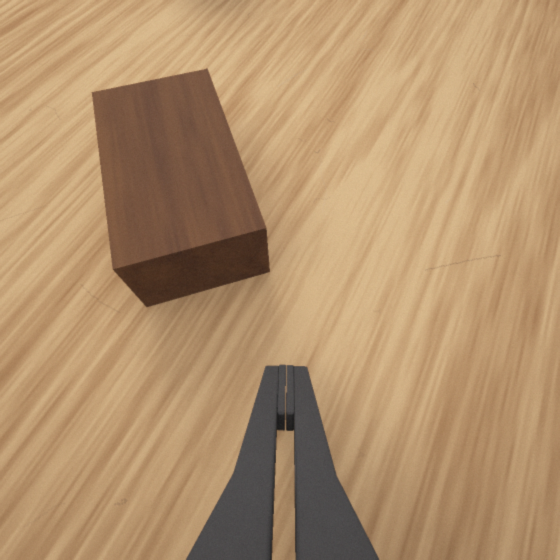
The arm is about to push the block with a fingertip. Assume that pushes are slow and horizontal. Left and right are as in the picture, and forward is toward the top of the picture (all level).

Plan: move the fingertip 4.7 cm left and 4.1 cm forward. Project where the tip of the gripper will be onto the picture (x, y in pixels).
(169, 270)

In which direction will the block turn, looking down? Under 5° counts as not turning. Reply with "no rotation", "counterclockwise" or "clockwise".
clockwise
